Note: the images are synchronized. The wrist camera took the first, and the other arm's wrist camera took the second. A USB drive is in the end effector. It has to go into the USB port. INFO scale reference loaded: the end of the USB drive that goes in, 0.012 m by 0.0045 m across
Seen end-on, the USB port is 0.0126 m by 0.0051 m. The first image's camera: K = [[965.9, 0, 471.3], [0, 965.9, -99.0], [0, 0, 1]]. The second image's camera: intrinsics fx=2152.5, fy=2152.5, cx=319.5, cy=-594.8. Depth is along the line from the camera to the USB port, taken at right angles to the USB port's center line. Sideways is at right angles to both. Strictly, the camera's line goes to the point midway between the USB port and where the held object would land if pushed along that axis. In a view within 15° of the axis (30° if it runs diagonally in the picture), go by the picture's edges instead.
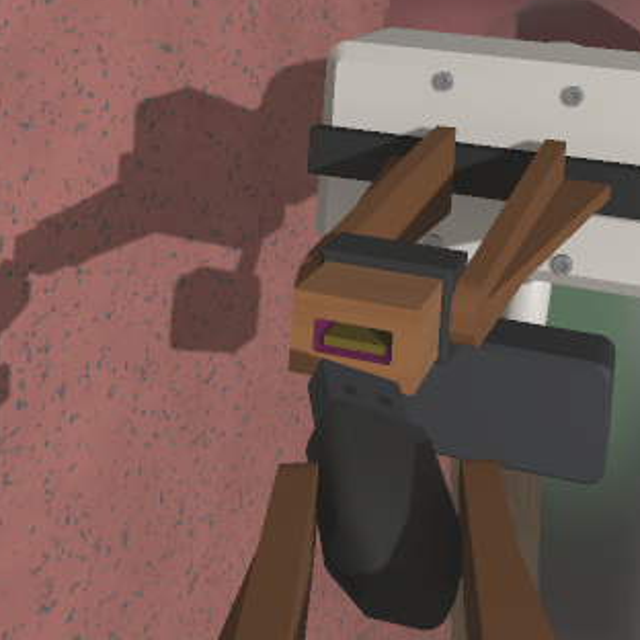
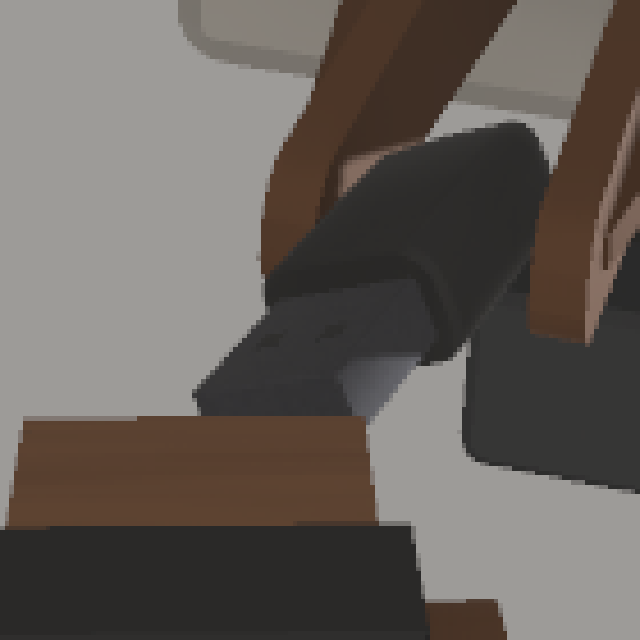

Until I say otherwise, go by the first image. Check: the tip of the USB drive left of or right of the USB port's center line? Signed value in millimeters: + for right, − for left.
4

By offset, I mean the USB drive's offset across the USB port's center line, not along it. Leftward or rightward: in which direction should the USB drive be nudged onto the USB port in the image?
Leftward

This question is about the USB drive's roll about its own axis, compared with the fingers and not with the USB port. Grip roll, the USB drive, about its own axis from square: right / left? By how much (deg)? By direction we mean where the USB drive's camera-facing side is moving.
27.0 degrees right

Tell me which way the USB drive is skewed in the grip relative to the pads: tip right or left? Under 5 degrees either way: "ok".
left

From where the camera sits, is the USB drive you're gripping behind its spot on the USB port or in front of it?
In front

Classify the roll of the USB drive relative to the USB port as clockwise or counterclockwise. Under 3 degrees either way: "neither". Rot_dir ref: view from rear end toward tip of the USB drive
clockwise
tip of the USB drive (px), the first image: (353, 383)
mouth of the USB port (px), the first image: (352, 341)
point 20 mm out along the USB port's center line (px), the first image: (296, 405)
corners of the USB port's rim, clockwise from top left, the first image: (314, 317), (393, 331), (390, 366), (312, 351)
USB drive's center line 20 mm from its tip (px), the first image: (380, 490)
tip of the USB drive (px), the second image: (273, 415)
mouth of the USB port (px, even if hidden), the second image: (192, 520)
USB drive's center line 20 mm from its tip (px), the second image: (406, 259)
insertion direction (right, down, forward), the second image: [0.05, 0.04, -1.00]
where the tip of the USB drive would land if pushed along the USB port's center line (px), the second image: (279, 527)
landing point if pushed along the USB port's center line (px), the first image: (384, 344)

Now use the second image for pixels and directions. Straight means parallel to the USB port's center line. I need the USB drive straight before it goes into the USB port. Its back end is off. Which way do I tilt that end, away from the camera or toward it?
Away from the camera.

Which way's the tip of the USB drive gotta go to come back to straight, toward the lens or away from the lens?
Toward
